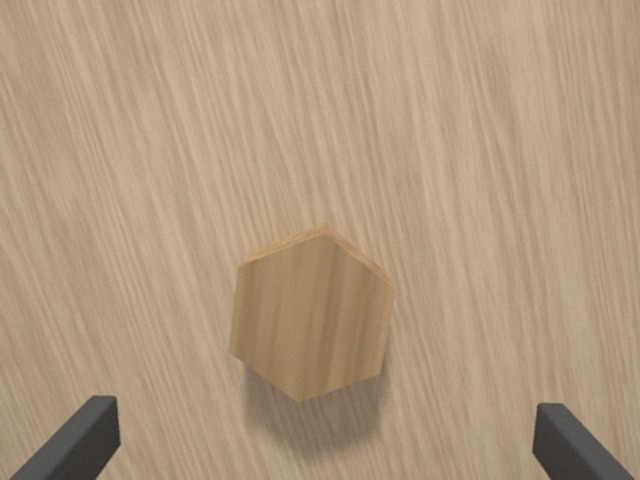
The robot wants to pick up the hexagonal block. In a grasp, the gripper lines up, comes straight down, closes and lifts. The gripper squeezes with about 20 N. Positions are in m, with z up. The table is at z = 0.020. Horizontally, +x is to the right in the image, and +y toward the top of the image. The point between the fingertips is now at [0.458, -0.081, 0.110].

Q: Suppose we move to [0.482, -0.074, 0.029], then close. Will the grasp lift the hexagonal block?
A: No
